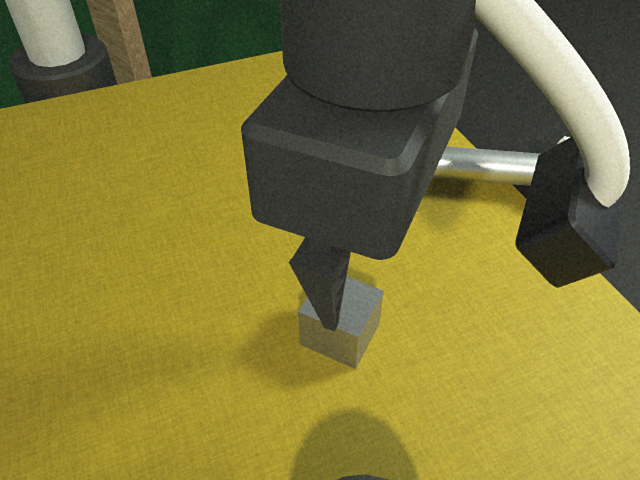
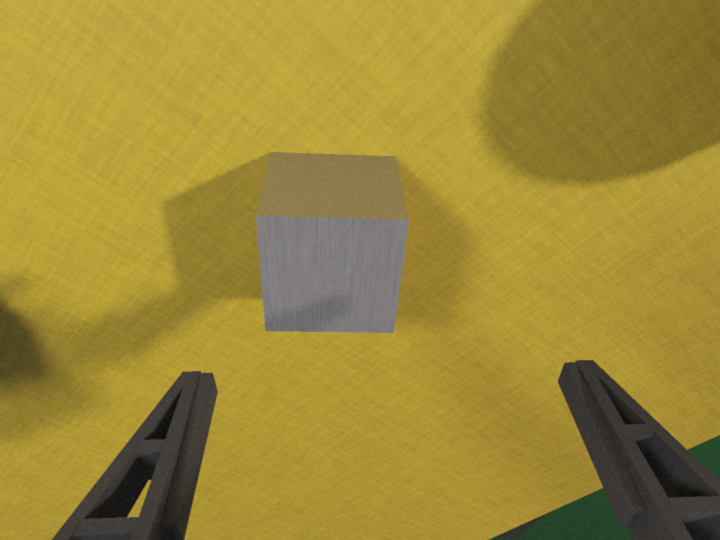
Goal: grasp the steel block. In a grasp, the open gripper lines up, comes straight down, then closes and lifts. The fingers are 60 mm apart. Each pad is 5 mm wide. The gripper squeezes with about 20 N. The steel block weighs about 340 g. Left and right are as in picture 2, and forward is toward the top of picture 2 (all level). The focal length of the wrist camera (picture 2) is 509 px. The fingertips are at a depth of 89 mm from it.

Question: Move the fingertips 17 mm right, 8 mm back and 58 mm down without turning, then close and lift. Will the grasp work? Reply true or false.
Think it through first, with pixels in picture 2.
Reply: Open fingertips: (322, 229) and (540, 225)
Their height above the table: 16 mm
Way in: a finger hits the steel block at (314, 273).
Answer: false

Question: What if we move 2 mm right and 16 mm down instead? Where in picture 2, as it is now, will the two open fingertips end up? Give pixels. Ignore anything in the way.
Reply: (242, 315) and (542, 308)

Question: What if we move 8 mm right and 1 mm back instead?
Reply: (264, 381) and (604, 371)

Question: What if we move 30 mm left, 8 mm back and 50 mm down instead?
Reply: (142, 251) and (374, 246)

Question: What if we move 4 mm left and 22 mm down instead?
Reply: (217, 295) and (504, 288)
